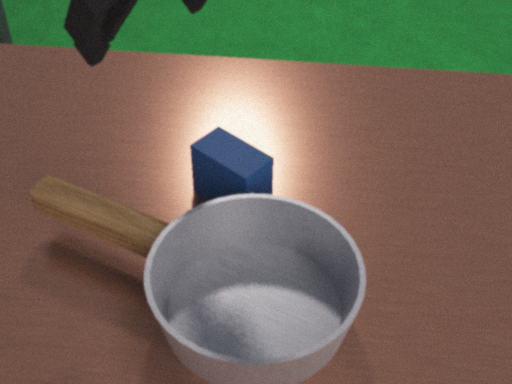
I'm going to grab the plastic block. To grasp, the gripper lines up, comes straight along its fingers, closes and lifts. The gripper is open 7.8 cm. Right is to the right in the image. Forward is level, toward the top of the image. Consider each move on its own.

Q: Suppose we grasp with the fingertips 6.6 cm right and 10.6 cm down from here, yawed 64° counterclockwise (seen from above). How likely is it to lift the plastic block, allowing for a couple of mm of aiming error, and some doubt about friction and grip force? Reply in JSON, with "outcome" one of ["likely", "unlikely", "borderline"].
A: {"outcome": "unlikely"}

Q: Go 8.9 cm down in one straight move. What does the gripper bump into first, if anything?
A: Nothing

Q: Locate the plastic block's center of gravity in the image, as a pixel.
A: [232, 174]

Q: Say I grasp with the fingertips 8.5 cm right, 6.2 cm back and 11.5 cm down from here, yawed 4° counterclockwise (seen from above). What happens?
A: A finger hits the pan on the way in.

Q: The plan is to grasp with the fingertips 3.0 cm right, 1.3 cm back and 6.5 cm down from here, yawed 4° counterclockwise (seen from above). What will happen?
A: The fingers miss it, and close on air.

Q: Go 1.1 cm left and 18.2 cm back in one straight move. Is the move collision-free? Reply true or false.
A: true
